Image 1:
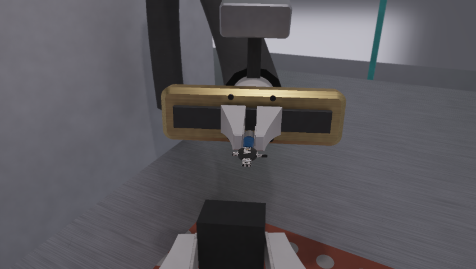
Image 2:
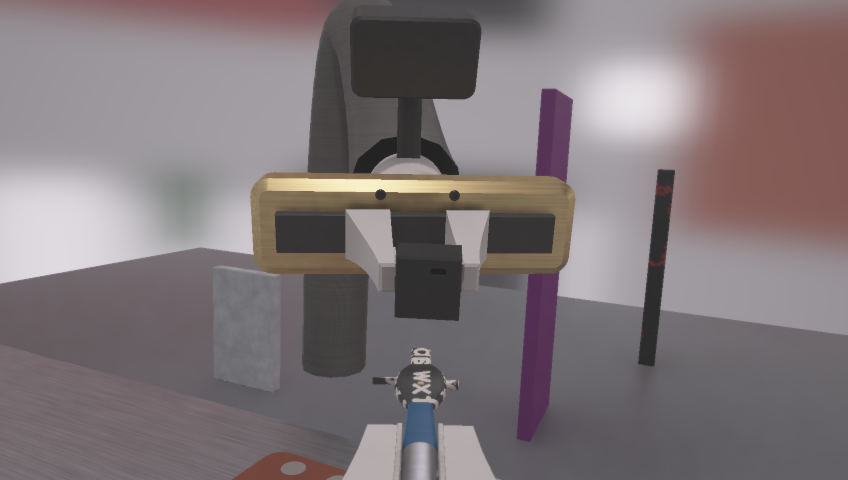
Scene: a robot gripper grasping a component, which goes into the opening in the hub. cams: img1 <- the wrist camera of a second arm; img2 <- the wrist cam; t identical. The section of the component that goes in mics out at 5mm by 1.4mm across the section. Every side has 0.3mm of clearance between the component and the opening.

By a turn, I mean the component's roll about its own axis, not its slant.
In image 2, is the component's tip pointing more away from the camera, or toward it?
Away

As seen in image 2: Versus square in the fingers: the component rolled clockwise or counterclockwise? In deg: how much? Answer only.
0°

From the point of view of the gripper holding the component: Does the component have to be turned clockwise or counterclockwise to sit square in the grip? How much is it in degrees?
0°
